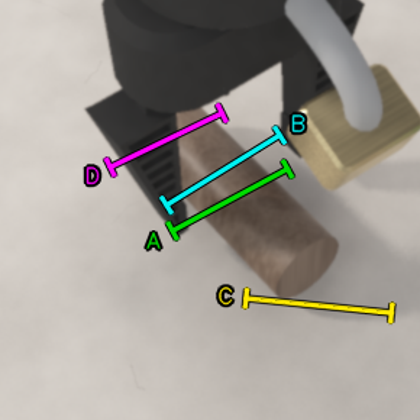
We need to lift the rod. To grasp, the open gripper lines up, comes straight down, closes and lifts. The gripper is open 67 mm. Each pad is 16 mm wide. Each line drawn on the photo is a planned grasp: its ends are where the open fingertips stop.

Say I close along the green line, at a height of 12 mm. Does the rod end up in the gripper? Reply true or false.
true
